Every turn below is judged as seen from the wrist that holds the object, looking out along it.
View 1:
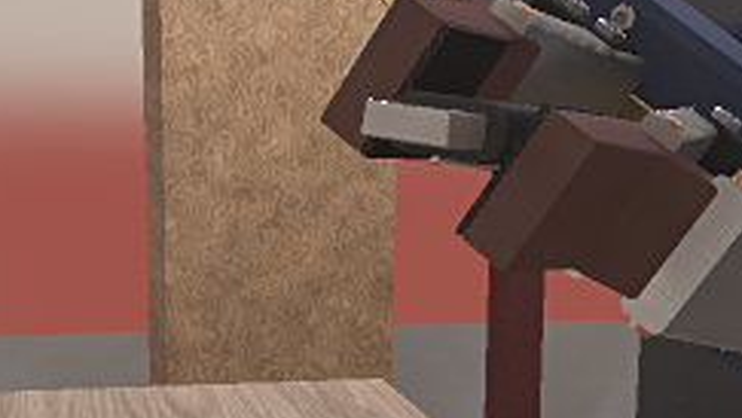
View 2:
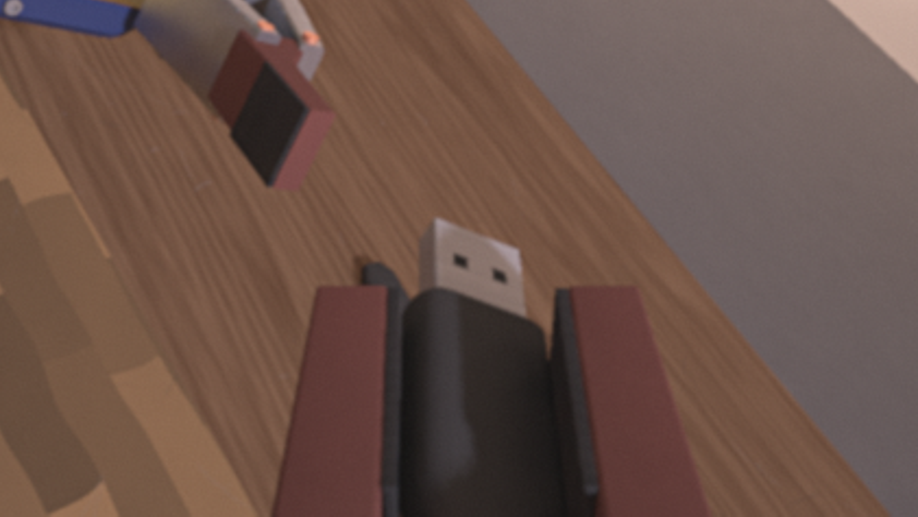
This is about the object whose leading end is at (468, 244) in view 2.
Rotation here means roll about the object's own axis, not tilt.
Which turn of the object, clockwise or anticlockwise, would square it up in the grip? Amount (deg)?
Anticlockwise, 28°
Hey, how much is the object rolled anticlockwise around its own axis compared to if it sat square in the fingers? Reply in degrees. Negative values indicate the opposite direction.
-28
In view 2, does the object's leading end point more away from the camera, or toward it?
Away
